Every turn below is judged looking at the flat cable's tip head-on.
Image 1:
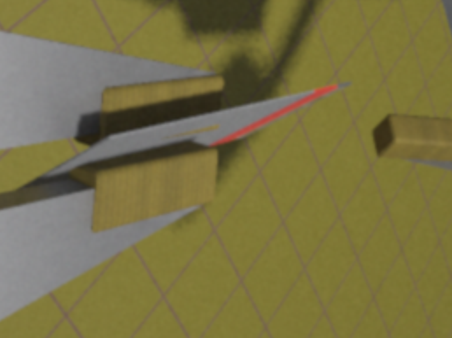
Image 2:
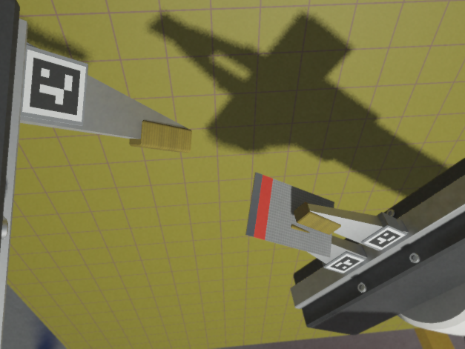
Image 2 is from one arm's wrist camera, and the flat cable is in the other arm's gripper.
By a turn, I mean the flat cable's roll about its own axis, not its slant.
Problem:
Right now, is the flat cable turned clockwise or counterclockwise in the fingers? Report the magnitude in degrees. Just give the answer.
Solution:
Clockwise, 30°
